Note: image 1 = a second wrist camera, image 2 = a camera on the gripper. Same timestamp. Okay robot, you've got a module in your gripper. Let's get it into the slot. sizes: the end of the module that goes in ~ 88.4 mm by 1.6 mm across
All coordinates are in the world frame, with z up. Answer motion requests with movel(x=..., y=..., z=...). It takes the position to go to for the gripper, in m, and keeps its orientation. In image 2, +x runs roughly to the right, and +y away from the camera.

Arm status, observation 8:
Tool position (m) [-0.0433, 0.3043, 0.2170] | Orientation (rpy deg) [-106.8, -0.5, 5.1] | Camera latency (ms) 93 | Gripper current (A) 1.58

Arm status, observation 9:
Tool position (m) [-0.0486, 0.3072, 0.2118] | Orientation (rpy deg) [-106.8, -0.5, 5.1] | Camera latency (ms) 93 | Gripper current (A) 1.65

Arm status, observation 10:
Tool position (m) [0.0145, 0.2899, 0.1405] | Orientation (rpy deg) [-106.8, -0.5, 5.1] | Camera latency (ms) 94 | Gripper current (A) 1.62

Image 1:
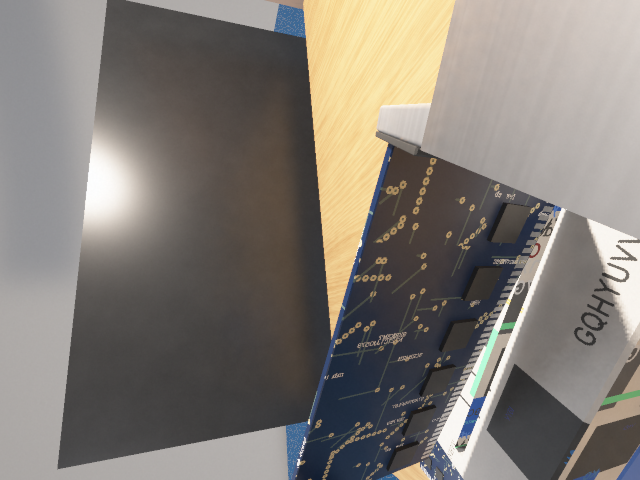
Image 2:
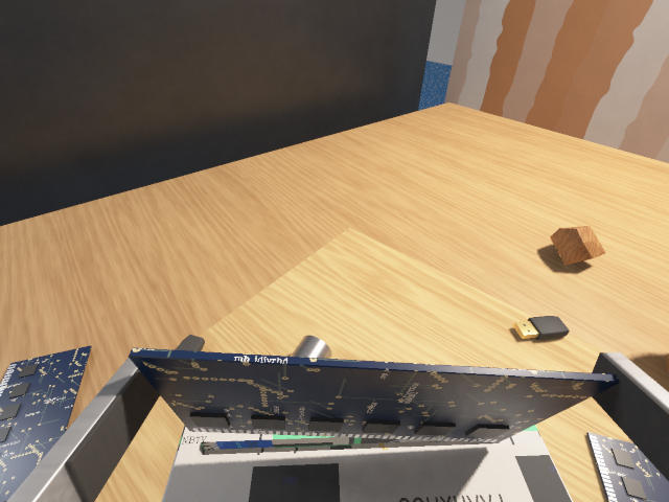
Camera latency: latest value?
94 ms
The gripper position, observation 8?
[-0.0433, 0.3043, 0.2170]
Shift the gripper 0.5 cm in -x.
movel(x=0.0095, y=0.2899, z=0.1405)
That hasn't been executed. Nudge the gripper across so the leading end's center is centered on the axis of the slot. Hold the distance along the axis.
movel(x=0.0150, y=0.2904, z=0.1405)
